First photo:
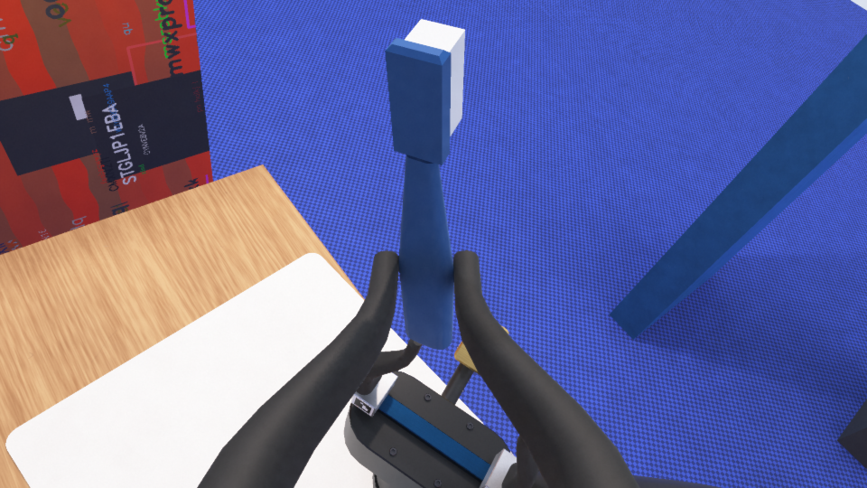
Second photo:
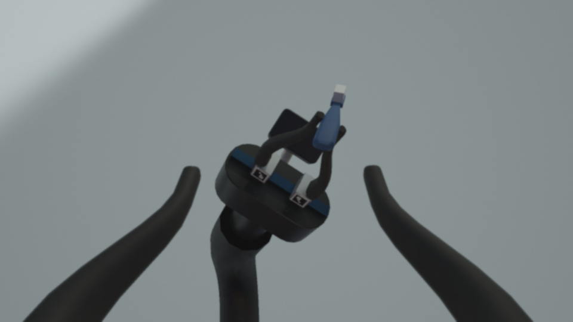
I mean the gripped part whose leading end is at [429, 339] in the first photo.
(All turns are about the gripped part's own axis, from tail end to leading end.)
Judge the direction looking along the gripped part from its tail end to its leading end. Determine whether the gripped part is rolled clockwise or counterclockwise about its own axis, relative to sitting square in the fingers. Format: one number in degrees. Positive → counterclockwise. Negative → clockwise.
-23.9
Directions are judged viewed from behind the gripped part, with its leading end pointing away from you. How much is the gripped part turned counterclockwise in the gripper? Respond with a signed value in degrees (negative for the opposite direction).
-23.9
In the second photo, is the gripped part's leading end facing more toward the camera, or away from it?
toward
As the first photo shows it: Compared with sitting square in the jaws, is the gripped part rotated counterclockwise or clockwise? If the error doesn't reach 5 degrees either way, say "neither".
clockwise
